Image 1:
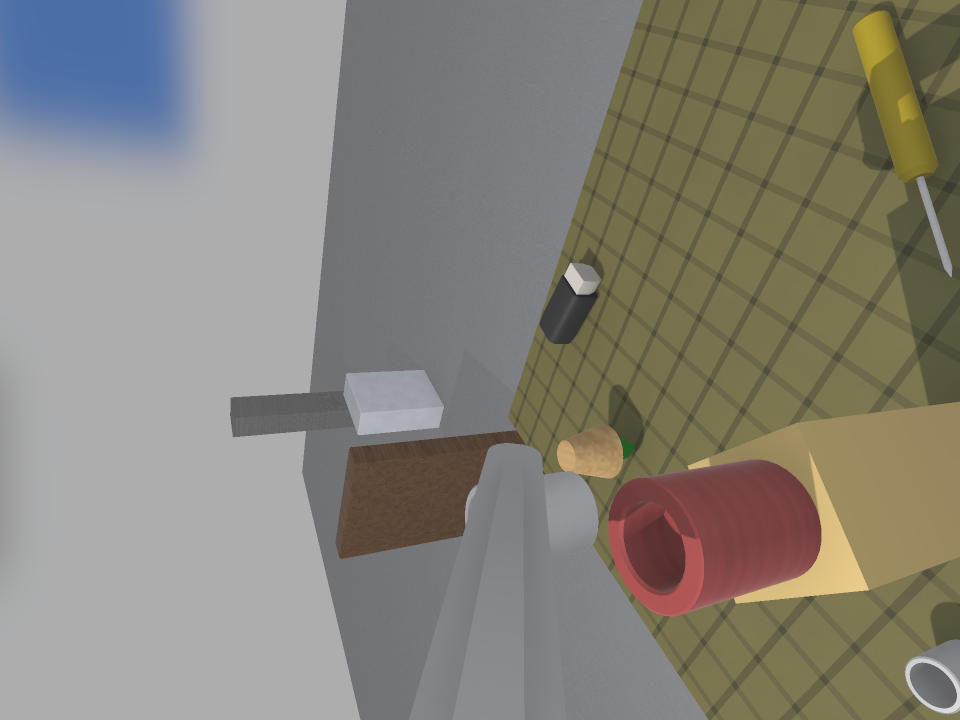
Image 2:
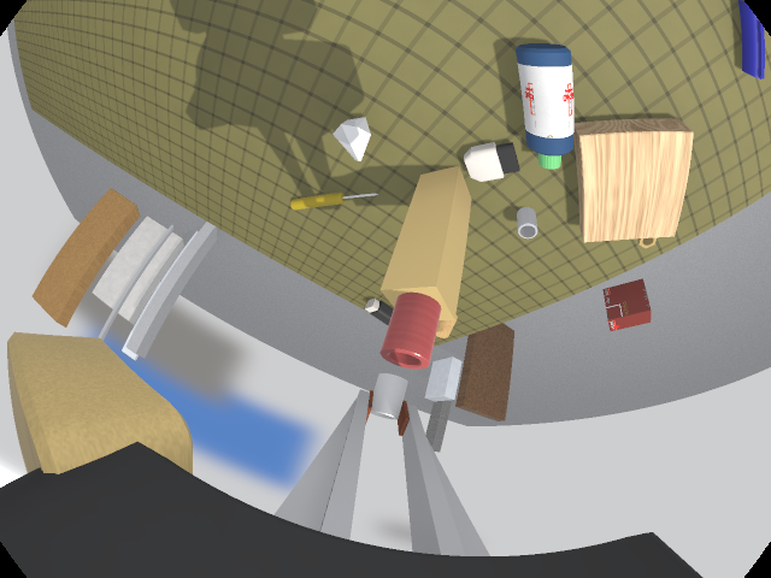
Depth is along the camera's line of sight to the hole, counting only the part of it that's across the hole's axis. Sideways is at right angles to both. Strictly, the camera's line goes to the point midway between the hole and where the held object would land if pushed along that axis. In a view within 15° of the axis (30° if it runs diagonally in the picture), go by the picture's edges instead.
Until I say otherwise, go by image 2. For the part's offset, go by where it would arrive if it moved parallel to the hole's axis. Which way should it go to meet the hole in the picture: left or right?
Right
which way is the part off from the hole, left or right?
left
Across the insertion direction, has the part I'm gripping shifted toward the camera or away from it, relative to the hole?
It has shifted away from the camera.
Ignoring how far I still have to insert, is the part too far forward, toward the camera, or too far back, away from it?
It's too far back.
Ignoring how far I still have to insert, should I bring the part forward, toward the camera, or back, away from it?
I should bring it forward.
